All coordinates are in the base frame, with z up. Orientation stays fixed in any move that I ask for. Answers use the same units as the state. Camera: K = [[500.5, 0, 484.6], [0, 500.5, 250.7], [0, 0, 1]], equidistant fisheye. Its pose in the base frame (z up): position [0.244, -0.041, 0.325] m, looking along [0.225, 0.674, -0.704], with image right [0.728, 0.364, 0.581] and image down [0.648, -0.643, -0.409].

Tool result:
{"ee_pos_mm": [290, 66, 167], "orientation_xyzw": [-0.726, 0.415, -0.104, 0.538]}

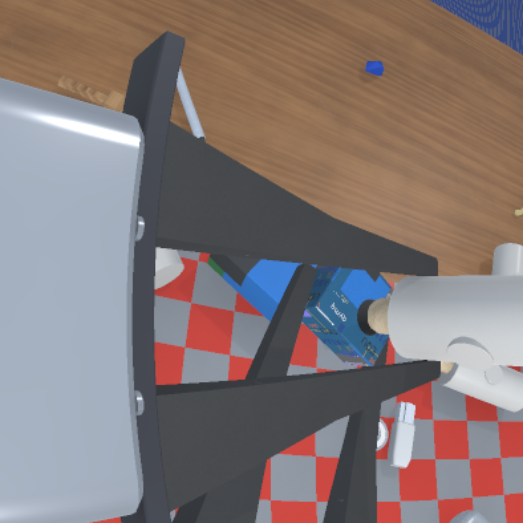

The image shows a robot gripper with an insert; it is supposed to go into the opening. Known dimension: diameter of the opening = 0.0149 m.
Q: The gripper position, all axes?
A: [290, 66, 167]

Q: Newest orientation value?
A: [-0.726, 0.415, -0.104, 0.538]

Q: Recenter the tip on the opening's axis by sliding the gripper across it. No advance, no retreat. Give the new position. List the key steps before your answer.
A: Now at [290, 66, 167]
Move by [4, 4, -2]
x: 290 + 4 = 294
y: 66 + 4 = 70
z: 167 - 2 = 165
So: [294, 70, 165]
